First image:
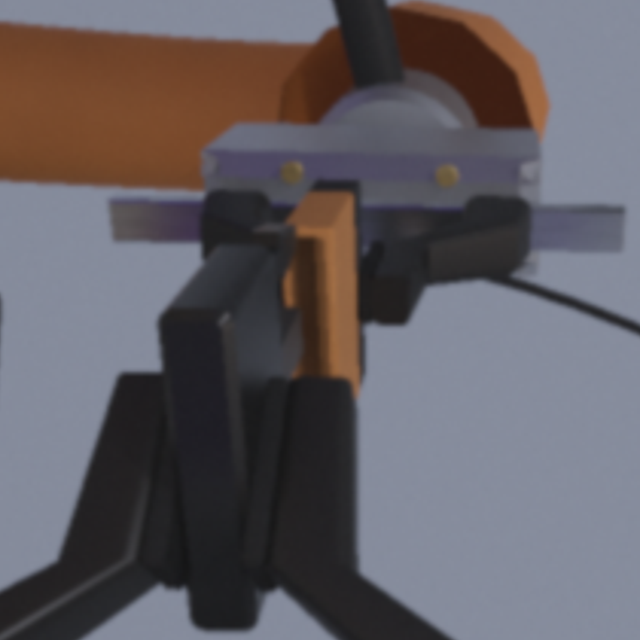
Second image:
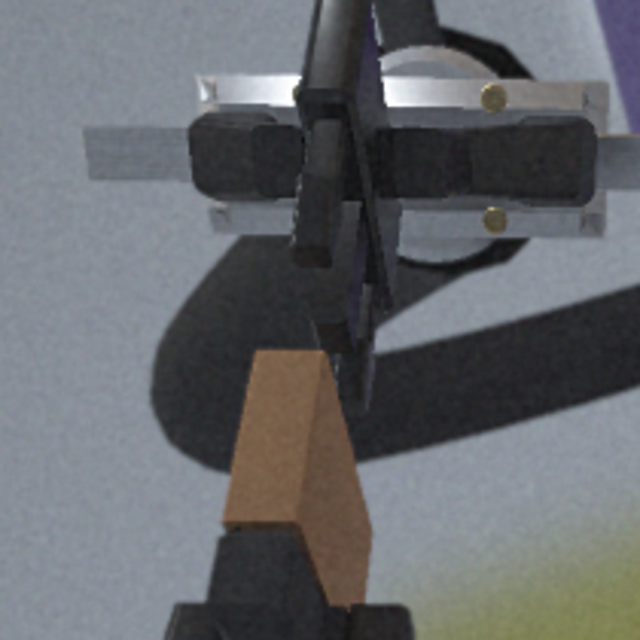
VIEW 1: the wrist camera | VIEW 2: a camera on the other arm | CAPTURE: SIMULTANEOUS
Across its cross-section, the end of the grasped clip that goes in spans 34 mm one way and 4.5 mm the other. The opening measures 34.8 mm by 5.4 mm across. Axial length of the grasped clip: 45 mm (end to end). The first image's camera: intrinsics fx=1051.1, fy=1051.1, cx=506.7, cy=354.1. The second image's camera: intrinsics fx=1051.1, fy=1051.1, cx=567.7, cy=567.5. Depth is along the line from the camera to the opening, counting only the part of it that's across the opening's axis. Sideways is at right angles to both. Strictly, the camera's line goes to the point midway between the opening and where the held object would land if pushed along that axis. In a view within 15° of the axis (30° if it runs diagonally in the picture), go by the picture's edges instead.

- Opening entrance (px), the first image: (311, 345)
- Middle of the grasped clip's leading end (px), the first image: (286, 328)
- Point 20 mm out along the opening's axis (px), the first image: (287, 398)
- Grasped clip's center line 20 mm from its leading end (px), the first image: (258, 385)
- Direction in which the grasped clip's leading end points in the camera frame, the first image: [-0.02, -0.38, 0.92]
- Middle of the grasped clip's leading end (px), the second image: (332, 339)
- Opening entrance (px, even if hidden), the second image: (321, 450)
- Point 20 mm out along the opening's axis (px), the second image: (339, 332)
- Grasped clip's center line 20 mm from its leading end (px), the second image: (347, 229)
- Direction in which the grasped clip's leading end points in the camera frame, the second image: [0.01, 0.86, -0.51]
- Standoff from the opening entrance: 11.9 mm
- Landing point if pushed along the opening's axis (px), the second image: (320, 413)
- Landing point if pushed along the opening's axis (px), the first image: (301, 300)
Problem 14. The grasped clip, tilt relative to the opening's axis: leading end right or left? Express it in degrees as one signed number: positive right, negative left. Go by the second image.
0.8
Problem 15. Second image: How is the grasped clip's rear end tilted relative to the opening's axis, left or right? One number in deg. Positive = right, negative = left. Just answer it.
-0.8
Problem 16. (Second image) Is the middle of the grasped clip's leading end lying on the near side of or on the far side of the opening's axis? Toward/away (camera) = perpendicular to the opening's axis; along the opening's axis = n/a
Near side
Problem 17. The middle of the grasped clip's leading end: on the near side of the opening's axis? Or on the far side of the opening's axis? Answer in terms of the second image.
Near side
